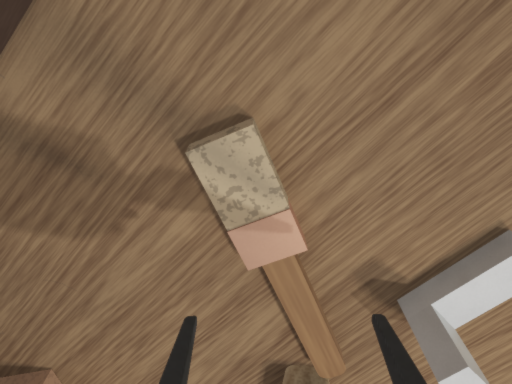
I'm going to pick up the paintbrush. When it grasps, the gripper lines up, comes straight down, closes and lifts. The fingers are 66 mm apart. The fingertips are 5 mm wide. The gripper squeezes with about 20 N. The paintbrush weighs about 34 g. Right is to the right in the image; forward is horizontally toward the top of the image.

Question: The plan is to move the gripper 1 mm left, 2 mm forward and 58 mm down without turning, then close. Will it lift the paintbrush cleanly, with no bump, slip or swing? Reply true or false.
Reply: true

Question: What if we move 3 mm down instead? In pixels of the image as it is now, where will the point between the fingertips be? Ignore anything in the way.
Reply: (283, 312)

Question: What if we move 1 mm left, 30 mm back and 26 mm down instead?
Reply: (277, 323)

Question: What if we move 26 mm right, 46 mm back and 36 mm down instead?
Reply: (326, 331)

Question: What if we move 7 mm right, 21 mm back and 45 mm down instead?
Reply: (289, 282)

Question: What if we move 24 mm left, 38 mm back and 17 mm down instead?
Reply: (227, 352)

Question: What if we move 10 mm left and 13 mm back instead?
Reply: (258, 342)

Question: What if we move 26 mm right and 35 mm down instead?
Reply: (334, 261)
